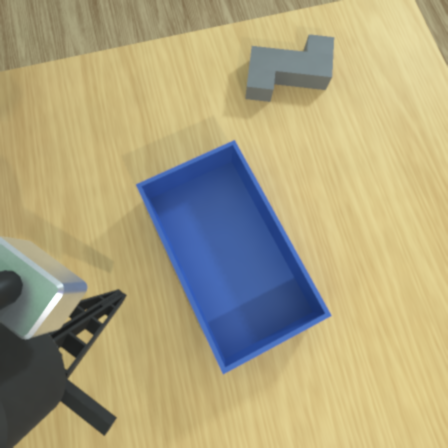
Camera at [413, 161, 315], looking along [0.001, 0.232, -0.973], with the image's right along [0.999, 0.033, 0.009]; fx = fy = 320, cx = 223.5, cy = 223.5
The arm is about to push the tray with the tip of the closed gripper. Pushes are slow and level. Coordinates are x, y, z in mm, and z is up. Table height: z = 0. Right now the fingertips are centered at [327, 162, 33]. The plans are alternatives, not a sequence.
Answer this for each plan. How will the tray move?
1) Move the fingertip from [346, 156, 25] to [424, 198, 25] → It slides, and turns counterclockwise by about 15° (seen from above).
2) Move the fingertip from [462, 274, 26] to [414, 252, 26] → It slides, and turns counterclockwise by about 20° (seen from above).
